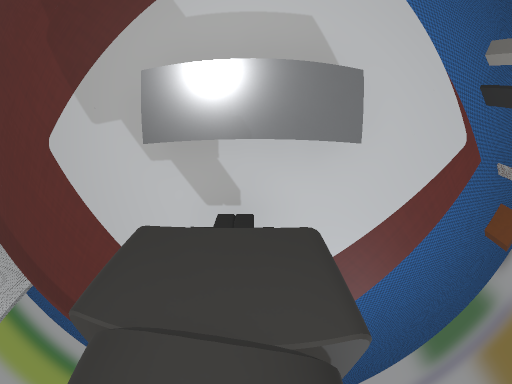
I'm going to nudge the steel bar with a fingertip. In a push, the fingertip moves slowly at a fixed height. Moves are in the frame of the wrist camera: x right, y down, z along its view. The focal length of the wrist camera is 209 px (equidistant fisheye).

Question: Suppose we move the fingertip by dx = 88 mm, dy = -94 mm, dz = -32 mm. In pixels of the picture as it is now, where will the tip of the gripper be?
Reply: [368, 80]

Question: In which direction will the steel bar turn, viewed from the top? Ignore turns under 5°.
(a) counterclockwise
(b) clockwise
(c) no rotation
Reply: a
